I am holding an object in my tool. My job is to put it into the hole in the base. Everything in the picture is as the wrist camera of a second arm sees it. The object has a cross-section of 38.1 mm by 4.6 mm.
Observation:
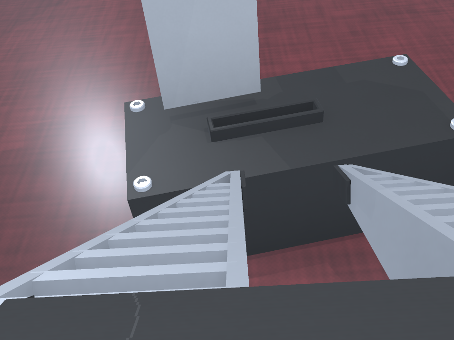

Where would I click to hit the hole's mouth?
(264, 113)
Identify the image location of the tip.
(212, 97)
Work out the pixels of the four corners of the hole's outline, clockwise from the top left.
(211, 118), (313, 100), (318, 108), (214, 126)
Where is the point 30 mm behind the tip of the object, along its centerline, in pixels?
(202, 24)
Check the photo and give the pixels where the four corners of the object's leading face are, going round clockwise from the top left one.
(163, 103), (257, 86), (260, 92), (164, 110)
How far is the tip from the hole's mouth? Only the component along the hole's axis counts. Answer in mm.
0 mm
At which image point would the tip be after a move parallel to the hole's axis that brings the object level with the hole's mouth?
(212, 98)
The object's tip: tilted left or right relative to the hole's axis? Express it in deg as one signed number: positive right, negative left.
0
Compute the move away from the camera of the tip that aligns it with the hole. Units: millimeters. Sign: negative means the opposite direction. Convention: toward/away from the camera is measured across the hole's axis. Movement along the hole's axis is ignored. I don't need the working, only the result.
-13
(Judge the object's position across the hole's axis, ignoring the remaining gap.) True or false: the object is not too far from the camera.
False
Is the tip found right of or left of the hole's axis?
left
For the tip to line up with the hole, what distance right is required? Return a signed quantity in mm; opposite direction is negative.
19
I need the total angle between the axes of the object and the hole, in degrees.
2°
